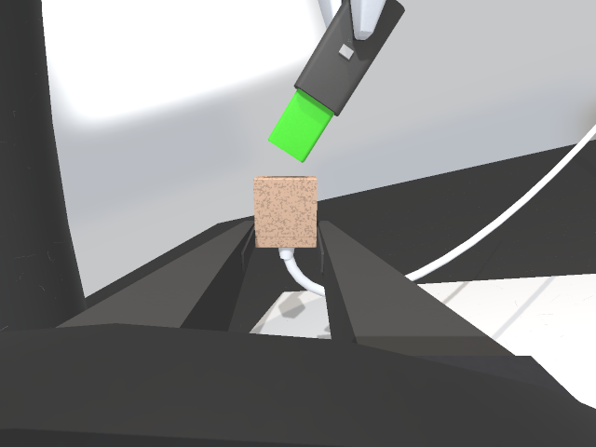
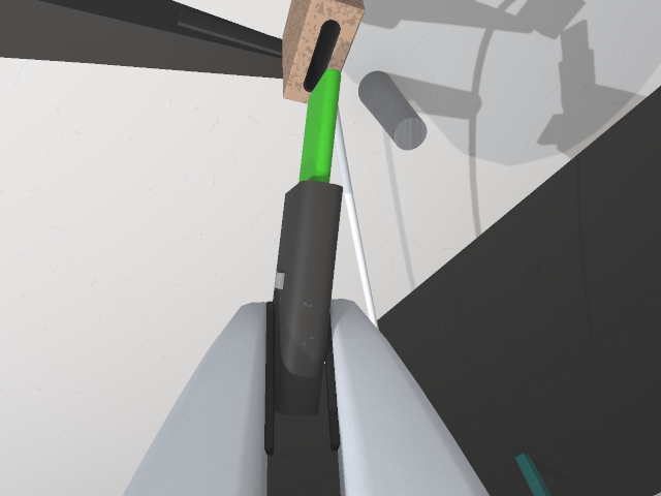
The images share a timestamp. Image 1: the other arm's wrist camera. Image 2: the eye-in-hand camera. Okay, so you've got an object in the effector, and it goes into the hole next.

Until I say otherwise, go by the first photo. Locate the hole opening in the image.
[285, 177]
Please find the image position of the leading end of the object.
[285, 151]
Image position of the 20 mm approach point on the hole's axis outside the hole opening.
[285, 125]
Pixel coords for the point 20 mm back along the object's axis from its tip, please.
[312, 107]
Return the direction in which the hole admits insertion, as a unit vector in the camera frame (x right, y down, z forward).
[0.00, 0.97, 0.24]
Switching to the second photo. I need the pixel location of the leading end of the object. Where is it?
[323, 85]
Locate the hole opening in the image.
[320, 58]
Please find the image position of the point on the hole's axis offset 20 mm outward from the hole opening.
[326, 116]
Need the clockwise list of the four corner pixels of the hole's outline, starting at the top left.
[325, 20], [340, 25], [316, 92], [303, 88]
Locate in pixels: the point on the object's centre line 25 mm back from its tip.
[310, 202]
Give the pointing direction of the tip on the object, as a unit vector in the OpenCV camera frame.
[0.11, -0.99, 0.08]
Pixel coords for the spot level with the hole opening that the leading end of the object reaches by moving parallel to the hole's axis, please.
[321, 58]
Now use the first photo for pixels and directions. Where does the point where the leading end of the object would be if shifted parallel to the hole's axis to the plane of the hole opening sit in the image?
[285, 177]
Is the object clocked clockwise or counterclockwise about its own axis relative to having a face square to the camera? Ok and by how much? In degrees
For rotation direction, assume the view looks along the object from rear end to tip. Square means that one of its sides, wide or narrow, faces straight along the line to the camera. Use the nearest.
0°
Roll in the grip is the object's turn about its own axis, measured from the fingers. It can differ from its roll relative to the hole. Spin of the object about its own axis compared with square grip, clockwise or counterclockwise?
Clockwise
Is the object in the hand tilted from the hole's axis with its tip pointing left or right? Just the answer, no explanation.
Left
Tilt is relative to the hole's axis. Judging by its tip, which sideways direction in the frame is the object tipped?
Left
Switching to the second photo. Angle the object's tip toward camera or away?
away
